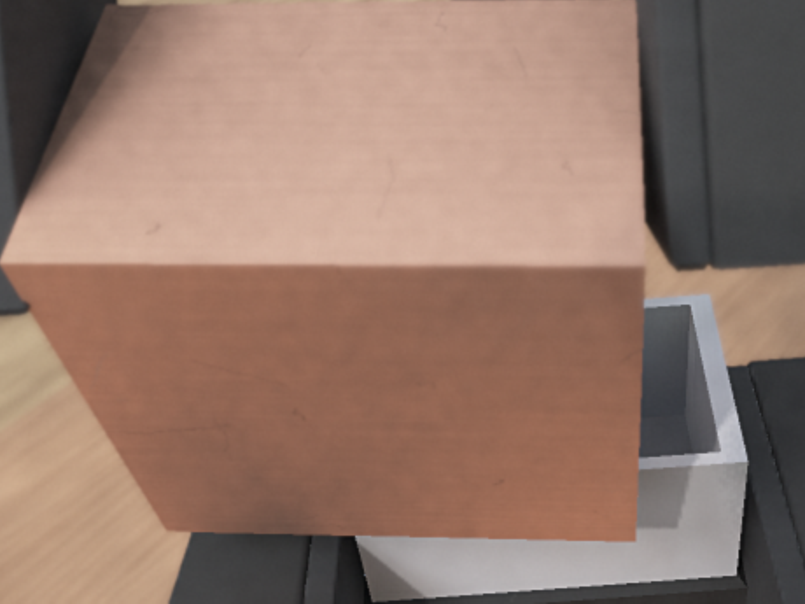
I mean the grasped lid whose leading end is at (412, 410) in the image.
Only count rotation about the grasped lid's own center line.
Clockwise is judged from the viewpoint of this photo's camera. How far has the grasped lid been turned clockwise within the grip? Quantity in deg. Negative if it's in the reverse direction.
5
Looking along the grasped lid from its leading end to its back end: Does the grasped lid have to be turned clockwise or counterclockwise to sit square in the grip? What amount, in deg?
clockwise, 5°
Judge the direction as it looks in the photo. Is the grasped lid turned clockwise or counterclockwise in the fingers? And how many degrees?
clockwise, 5°
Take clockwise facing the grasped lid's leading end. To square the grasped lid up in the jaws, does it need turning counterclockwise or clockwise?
clockwise
